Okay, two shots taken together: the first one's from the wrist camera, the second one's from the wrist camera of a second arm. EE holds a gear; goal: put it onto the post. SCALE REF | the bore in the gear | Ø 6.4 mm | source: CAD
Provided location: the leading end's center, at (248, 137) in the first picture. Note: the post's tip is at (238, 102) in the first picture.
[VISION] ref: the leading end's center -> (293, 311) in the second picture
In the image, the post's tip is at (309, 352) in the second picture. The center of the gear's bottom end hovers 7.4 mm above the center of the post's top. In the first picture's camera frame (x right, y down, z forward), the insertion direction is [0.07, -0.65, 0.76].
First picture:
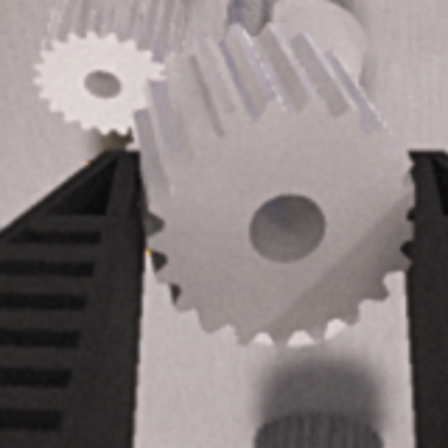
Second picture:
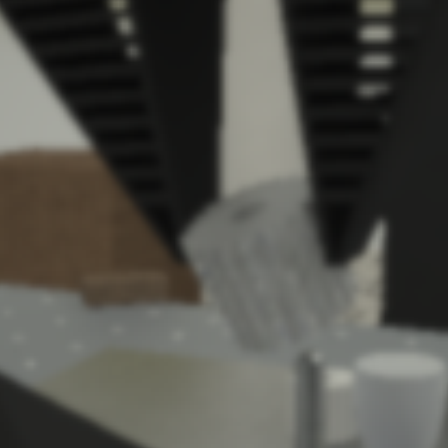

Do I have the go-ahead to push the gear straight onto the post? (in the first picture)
No. Tilt the gear's tail end 11.9° to the left and 24.5° further from the camera, pivoting on its leading end. Shift the gear 1 mm to the left and 3 mm further from the camera. Then slide it straight on.
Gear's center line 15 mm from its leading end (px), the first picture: (277, 206)
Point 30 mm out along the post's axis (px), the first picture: (205, 349)
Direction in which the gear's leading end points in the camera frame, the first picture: [-0.18, -0.30, 0.94]
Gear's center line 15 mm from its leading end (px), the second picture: (258, 234)
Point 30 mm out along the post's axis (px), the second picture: (312, 172)
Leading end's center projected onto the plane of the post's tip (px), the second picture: (293, 354)
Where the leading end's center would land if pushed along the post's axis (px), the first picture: (255, 83)
